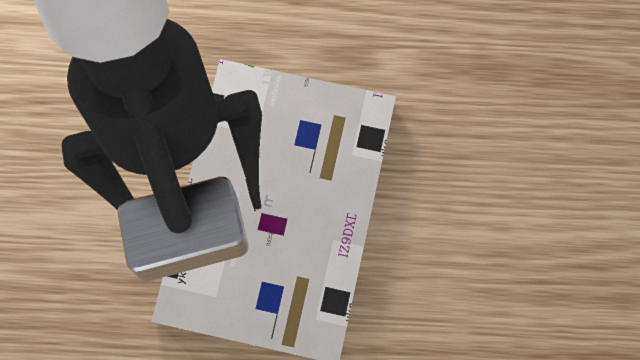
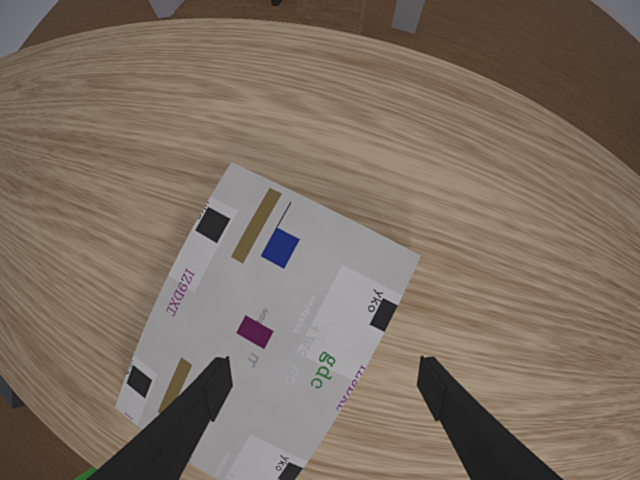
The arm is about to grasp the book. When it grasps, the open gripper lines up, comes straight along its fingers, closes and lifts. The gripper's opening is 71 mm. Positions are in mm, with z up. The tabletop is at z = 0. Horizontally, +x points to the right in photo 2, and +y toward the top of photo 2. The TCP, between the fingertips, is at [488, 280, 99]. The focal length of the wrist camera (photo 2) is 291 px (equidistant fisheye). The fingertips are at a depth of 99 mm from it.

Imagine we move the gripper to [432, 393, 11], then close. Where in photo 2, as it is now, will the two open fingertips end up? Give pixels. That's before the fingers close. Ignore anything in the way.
[204, 180] and [296, 176]

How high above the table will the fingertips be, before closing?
11 mm

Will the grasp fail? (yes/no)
yes
